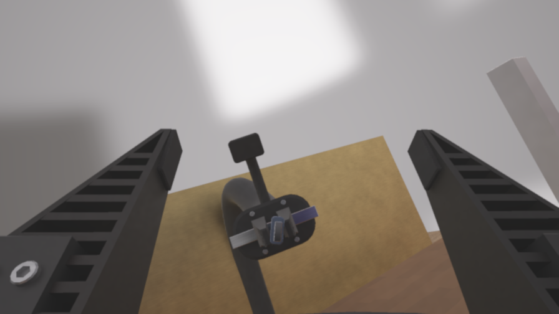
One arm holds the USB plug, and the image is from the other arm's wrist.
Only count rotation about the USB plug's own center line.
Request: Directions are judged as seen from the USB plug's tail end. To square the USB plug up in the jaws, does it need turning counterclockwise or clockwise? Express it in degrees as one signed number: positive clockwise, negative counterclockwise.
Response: 25
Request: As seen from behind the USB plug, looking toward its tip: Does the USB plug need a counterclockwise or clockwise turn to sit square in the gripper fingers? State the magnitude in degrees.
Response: clockwise, 25°
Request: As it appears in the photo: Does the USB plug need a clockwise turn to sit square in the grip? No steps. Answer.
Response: no
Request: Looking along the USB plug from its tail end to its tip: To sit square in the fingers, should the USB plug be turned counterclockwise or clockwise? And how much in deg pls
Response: clockwise, 25°
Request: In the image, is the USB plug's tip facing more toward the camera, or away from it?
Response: toward
